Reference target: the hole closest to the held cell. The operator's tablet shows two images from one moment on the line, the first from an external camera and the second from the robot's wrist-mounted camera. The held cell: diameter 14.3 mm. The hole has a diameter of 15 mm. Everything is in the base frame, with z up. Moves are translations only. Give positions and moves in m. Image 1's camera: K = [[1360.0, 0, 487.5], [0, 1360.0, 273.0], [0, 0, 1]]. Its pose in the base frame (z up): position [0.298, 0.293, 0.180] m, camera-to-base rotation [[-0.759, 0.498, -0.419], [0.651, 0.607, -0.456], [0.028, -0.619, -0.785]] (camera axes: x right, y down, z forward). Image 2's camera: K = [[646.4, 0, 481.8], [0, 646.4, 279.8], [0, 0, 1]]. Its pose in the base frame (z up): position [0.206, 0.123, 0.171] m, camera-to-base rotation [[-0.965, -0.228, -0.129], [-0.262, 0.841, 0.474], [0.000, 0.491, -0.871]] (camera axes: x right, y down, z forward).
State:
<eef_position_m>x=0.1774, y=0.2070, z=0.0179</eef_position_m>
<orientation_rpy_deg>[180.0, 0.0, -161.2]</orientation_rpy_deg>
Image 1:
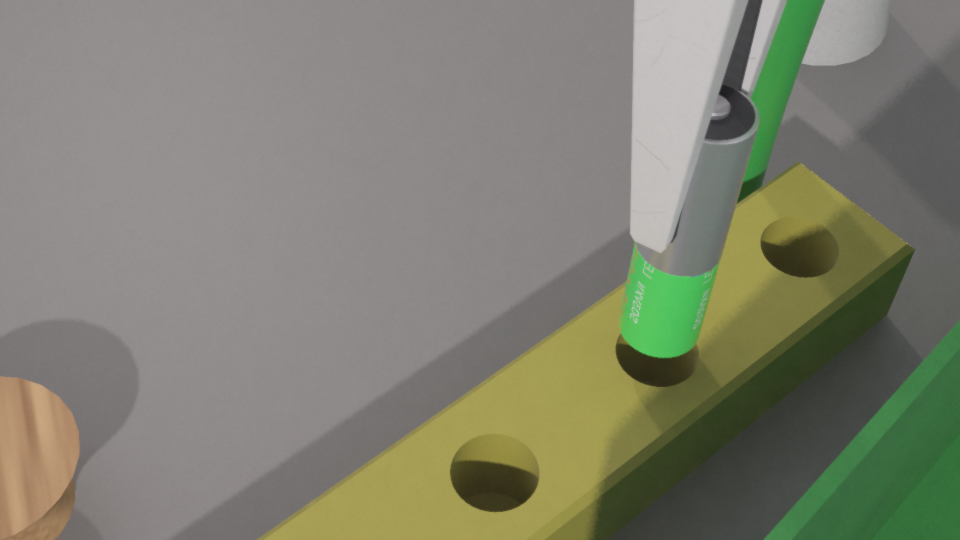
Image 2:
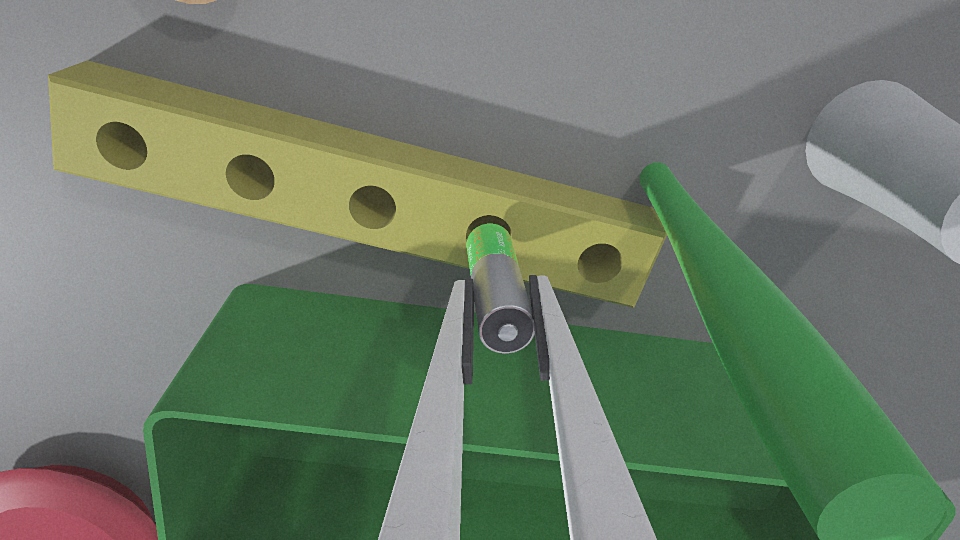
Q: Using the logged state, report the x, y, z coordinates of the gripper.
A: x=0.1774, y=0.2070, z=0.0179

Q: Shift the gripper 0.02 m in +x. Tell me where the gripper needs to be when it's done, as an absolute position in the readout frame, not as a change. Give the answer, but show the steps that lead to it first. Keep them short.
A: Now at x=0.1774, y=0.2070, z=0.0179
Move by x=0.0200, y=0.0000, z=0.0000
x: 0.1774 + 0.0200 = 0.1974
y: 0.2070 + 0.0000 = 0.2070
z: 0.0179 + 0.0000 = 0.0179
So: x=0.1974, y=0.2070, z=0.0179
